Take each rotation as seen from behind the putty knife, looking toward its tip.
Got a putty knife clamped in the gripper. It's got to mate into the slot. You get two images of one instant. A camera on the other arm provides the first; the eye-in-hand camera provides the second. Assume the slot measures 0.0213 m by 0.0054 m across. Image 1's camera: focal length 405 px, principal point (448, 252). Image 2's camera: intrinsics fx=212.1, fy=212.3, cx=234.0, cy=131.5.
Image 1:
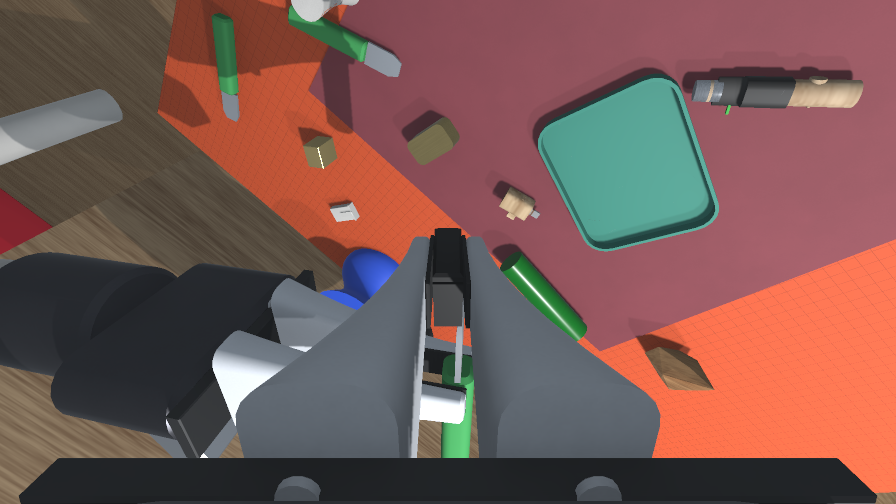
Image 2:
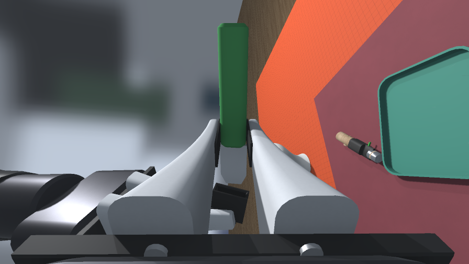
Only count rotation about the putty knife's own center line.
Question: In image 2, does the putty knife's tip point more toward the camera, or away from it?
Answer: Away
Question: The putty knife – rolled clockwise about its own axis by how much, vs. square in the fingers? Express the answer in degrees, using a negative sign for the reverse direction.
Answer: 7
